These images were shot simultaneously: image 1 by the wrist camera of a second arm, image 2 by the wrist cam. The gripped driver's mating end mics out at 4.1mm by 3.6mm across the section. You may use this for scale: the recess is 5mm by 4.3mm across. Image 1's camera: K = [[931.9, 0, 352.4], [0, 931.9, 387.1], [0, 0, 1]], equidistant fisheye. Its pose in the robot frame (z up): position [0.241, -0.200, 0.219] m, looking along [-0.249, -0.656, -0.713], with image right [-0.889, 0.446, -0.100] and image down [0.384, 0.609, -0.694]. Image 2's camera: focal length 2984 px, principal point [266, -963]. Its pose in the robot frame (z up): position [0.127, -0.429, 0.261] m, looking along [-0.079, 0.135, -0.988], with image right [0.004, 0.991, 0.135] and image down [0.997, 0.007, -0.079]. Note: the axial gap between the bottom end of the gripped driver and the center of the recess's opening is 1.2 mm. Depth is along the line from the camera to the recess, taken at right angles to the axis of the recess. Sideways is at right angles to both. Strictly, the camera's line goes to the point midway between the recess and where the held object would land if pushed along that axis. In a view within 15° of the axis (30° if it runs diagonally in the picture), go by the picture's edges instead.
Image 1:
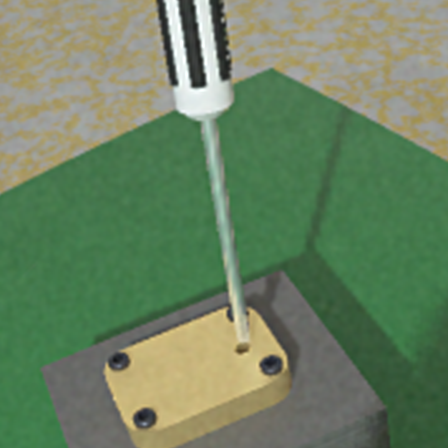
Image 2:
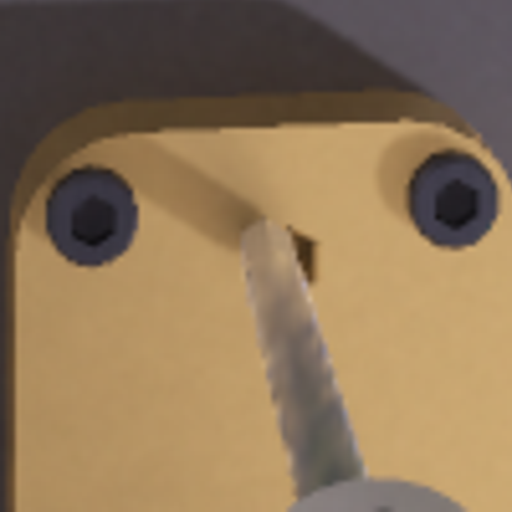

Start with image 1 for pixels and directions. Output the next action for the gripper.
Tilt the gripped driver's back end 3° left and 4° toward the camera, pivoting on its tip. Shift the gripped driver 1 mm left and 2 mm toward the camera. Then push it straight in.
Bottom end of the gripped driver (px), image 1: [244, 339]
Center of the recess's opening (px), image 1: [242, 347]
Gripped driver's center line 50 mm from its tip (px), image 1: [219, 188]
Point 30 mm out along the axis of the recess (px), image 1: [222, 267]
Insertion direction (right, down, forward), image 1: [0.10, 0.69, 0.71]
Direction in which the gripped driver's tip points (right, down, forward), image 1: [0.07, 0.76, 0.65]
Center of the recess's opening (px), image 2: [286, 263]
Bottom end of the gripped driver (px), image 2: [264, 246]
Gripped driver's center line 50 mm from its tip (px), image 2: [327, 471]
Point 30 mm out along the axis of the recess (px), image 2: [353, 418]
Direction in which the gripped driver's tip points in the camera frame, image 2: [-0.07, 0.15, 0.99]
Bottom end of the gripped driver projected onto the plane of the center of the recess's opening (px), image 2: [262, 241]
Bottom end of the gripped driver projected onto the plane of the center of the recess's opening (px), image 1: [245, 342]

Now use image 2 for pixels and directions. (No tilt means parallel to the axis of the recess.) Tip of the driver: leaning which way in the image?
Right

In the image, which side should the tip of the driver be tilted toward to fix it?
Left
